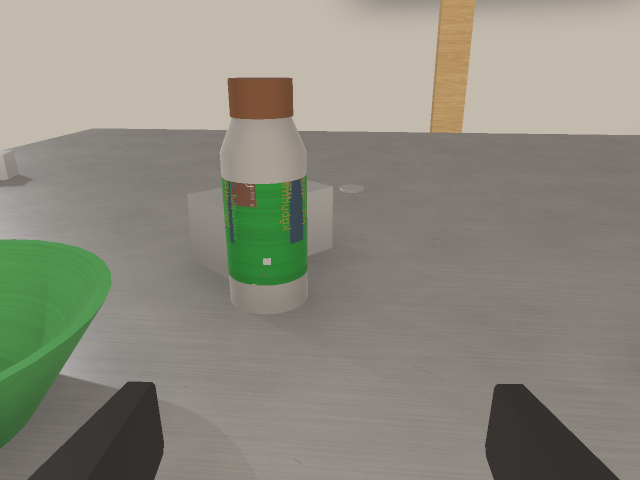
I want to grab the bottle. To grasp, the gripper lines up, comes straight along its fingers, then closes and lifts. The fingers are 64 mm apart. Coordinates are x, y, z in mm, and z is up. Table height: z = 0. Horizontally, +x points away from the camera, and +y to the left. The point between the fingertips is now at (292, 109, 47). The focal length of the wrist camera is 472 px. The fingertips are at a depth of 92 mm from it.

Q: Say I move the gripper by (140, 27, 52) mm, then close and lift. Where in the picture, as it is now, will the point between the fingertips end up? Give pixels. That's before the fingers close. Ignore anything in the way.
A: (259, 92)

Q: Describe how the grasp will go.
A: It's held firmly, and lifts cleanly.

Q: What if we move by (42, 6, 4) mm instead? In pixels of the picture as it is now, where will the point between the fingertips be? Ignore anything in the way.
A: (302, 296)
